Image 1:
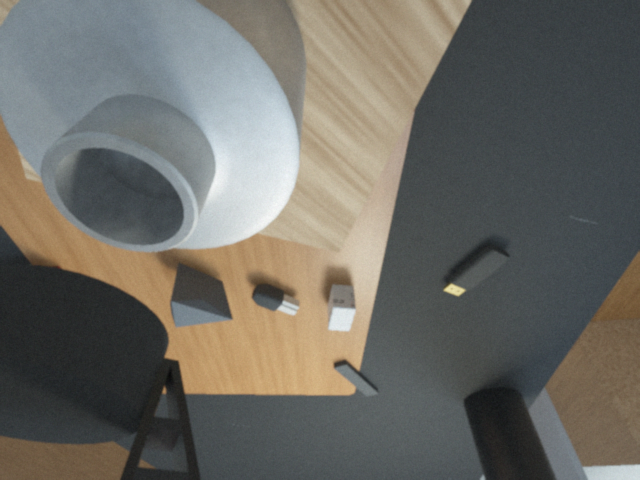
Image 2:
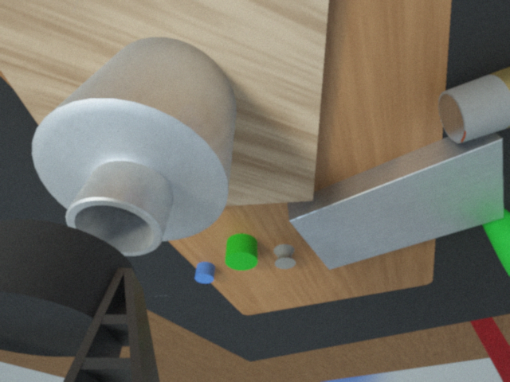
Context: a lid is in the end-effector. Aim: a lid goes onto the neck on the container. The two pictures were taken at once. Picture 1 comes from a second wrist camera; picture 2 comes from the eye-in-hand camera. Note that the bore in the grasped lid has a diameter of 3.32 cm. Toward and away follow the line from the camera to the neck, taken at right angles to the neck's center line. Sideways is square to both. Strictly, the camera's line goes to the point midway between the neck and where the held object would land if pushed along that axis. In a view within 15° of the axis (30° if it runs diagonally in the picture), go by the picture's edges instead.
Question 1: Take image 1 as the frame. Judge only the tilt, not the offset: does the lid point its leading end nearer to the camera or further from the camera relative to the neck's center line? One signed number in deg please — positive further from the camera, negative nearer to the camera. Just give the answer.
0.0
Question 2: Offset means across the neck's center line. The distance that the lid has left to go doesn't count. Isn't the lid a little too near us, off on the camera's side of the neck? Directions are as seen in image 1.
No
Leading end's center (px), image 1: [74, 325]
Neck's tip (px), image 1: [122, 202]
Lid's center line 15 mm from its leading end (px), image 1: [29, 401]
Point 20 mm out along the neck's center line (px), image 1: [76, 268]
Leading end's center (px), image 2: [62, 265]
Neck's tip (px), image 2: [115, 231]
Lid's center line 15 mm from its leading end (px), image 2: [28, 324]
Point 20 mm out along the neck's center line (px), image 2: [91, 282]
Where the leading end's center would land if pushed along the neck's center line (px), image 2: [98, 202]
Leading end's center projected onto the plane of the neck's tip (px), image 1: [121, 246]
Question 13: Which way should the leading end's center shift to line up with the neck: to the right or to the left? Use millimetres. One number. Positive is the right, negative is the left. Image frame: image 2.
+9
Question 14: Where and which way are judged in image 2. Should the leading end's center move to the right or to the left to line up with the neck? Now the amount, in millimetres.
Right, 9 mm
